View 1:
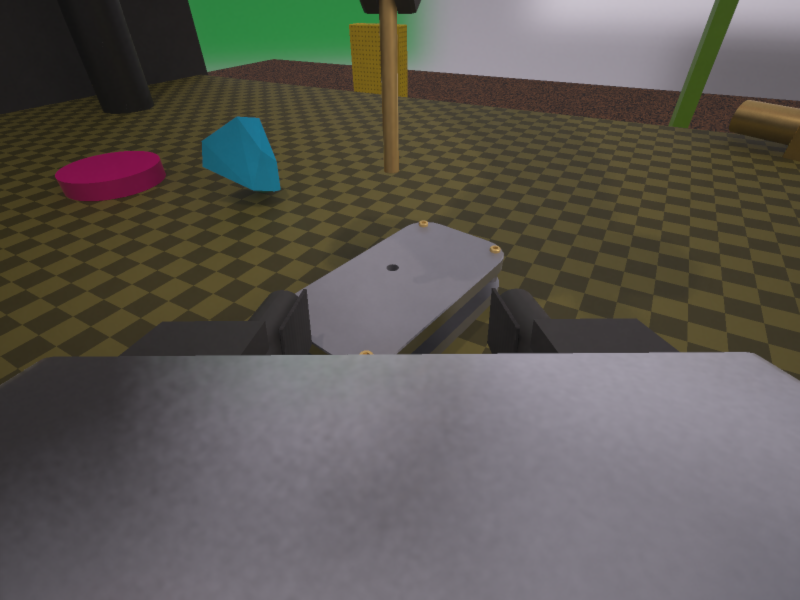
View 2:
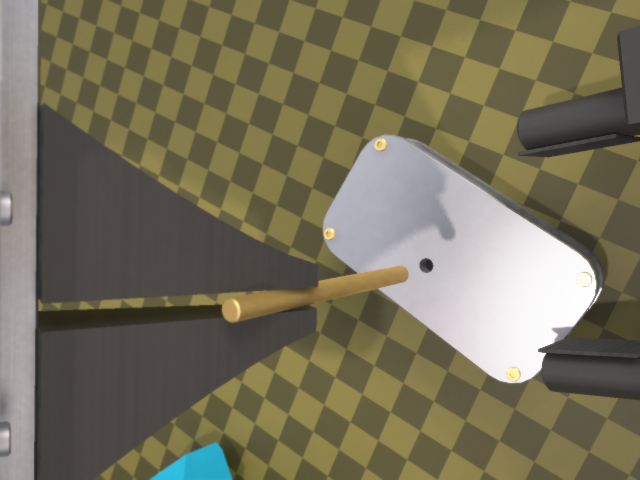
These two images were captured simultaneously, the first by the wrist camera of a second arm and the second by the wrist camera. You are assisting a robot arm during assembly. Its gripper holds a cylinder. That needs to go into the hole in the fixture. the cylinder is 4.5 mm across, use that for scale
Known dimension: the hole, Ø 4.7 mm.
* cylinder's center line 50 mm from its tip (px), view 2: (278, 300)
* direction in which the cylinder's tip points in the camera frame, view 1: [0.01, 0.85, 0.53]
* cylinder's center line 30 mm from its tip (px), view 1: (388, 55)
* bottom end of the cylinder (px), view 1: (391, 172)
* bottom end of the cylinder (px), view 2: (401, 273)
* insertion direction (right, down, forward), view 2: [0.50, -0.05, 0.87]
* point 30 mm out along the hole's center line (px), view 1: (390, 191)
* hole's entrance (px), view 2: (426, 265)
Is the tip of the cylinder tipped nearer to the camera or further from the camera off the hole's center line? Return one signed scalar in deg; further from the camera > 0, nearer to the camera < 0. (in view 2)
-5.8
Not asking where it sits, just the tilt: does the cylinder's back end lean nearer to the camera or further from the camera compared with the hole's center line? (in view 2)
further
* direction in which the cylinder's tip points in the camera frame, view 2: [0.58, -0.06, 0.81]
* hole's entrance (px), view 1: (392, 267)
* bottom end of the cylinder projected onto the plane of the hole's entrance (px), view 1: (394, 279)
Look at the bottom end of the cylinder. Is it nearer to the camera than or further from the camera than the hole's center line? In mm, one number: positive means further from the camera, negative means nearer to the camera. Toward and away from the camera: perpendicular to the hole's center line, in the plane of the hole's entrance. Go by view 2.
-8.0
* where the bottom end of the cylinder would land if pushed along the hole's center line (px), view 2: (450, 261)
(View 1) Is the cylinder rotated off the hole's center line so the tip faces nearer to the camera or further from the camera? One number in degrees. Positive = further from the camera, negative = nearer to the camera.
-5.9
